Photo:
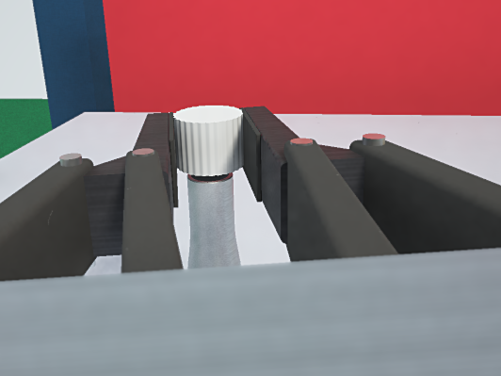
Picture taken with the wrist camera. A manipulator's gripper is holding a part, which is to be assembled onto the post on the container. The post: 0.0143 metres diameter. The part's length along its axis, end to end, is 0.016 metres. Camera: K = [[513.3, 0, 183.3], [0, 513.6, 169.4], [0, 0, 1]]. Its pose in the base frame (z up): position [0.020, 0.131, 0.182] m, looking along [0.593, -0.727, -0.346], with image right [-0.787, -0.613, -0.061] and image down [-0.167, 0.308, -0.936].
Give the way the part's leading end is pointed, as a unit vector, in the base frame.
[0.00, 0.00, -1.00]

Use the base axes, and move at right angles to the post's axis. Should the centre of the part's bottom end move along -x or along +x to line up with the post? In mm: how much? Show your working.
Move right ≈ -0.2 mm, along [-0.81, -0.59, 0.00]
Move farther from the camera ≈ -0.7 mm, along [0.59, -0.81, 0.00]
x: -0.2 × -0.81 + -0.7 × 0.59 = -0.3 mm
Answer: -x, 0.3 mm

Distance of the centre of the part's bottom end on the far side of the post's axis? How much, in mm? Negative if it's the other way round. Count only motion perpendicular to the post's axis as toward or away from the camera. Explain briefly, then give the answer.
Leading end at (210, 163), post at (209, 174)
Gap along the axis ≈ 3.1 mm
Pushed straight on, it lands at (210, 173)
Its miss has a component of 0.9 px farther from the camera
Scale that way ≈ 1.15 px/mm
Offset = 0.9 / 1.15 = 0.8 mm
Answer: 0.8

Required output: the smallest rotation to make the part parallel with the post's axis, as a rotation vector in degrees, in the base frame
[0, 0, 0]

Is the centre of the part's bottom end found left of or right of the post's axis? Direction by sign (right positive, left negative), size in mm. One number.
0.2

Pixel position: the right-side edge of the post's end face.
(233, 173)

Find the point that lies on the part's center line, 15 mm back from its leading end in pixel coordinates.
(208, 116)

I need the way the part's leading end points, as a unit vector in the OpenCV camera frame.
[0.06, 0.94, 0.35]

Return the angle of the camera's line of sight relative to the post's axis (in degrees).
69°

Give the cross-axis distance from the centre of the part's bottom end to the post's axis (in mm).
0.8 mm
